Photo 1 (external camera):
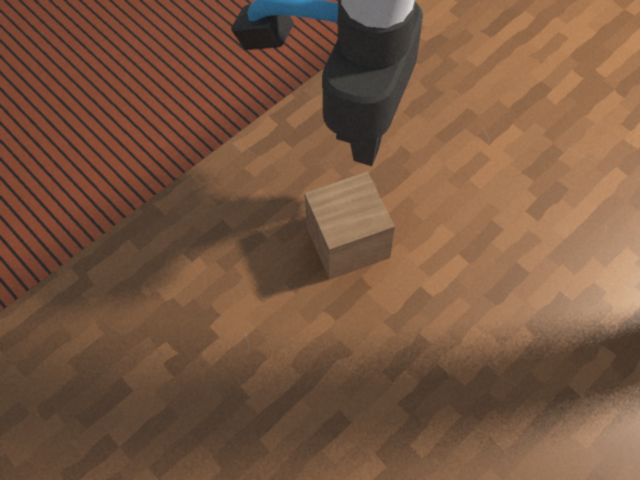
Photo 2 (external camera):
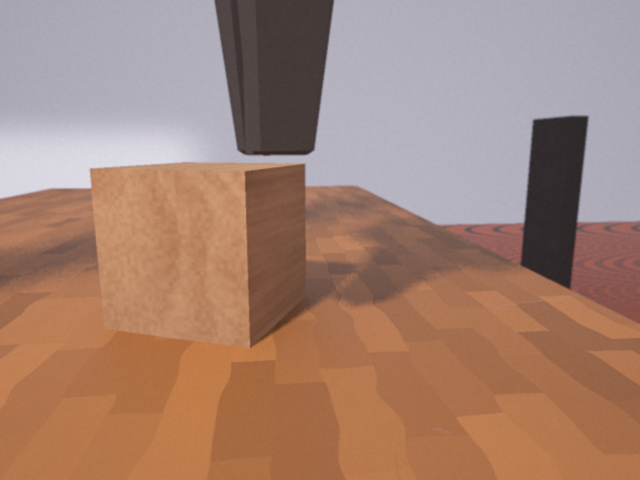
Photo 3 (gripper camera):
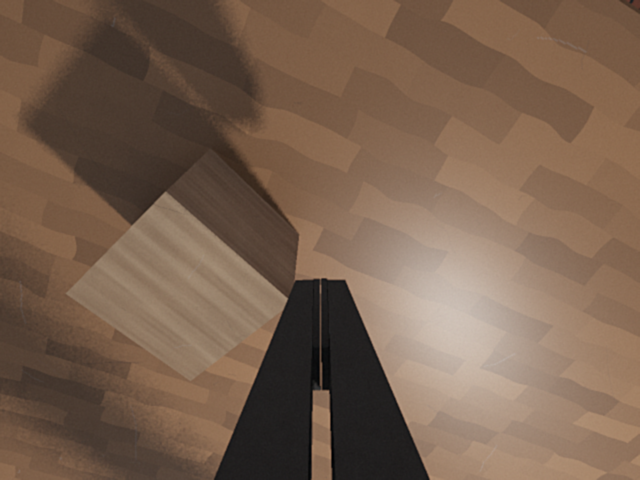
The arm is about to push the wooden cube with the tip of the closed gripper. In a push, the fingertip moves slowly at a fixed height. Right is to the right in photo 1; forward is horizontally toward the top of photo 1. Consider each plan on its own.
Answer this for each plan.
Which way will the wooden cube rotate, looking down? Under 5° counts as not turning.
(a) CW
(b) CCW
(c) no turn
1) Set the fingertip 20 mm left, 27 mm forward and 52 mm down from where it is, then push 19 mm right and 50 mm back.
a
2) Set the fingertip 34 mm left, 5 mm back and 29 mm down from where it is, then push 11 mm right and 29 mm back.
c
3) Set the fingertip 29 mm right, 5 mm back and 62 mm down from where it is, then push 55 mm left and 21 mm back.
b
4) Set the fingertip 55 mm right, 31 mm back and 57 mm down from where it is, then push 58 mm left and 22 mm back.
a
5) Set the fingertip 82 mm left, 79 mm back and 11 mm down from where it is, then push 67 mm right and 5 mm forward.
b
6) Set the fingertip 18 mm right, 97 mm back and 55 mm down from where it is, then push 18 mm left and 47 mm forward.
b
